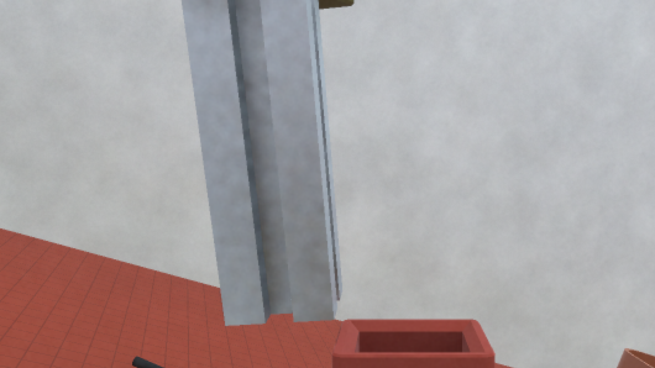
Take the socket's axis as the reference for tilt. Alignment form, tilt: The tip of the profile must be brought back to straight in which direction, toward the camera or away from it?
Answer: The tip must be brought back 5° toward the camera.
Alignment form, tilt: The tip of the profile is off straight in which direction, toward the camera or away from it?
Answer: The tip is off straight by 5° away from the camera.
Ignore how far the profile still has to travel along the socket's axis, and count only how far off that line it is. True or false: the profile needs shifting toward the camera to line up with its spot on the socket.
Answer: True
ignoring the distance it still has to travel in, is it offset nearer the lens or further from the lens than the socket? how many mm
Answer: further from the lens, 3.9 mm
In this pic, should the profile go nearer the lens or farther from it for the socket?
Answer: Nearer
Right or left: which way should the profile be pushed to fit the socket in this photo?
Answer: It should be pushed to the right.
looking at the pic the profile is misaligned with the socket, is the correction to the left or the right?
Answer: to the right
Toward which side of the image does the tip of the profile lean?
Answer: Right
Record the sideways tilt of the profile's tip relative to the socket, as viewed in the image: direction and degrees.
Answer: Right, 4°
